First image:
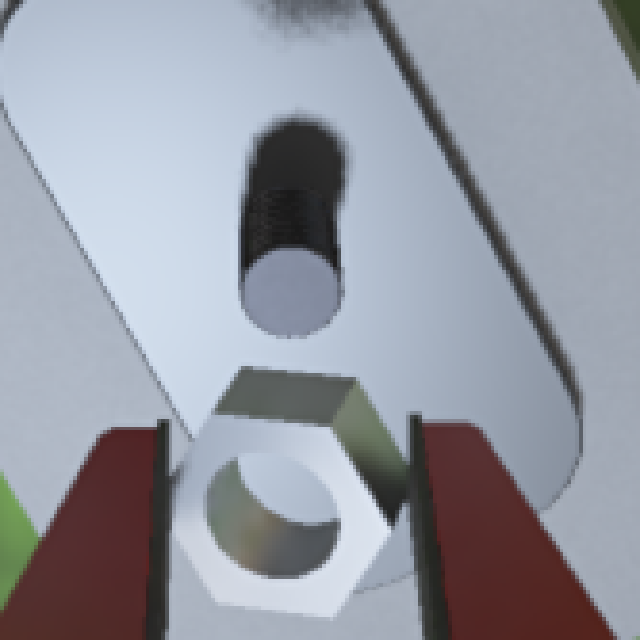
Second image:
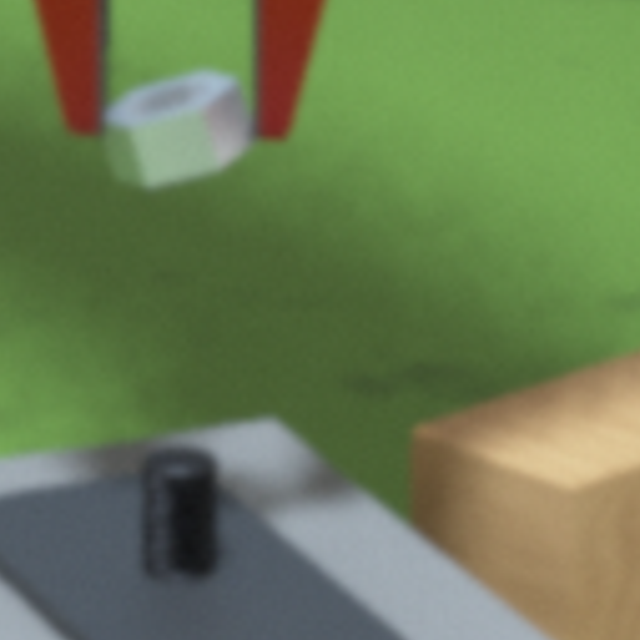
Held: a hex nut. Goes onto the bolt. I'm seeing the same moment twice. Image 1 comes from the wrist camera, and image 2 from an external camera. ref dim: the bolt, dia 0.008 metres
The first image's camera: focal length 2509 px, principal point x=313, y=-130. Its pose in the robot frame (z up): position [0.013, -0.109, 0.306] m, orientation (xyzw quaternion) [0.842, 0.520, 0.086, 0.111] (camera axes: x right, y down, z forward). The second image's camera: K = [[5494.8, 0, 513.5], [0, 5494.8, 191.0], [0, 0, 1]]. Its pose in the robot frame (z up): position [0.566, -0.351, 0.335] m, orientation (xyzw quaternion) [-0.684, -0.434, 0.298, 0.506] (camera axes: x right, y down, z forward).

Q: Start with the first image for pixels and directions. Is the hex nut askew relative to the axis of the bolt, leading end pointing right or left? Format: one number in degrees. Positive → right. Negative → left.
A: 17

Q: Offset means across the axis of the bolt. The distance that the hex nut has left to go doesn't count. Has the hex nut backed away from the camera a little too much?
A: No
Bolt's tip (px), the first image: x=291, y=293
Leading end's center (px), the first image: x=302, y=462
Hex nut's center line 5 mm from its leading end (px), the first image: x=280, y=501
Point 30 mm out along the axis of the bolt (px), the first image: x=301, y=500
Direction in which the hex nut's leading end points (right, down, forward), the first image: [0.26, -0.26, 0.93]
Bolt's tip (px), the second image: x=180, y=459
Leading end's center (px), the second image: x=186, y=161
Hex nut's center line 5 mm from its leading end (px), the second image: x=172, y=115
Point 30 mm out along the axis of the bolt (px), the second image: x=184, y=177
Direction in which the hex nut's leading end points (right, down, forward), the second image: [0.26, 0.92, 0.29]
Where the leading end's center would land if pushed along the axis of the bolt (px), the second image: x=183, y=448
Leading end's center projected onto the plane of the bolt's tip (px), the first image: x=291, y=255

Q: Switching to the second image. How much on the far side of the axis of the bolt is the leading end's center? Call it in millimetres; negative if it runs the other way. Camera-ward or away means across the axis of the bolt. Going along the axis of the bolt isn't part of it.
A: 3.1

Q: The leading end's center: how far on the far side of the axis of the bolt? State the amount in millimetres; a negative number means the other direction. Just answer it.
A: 3.1
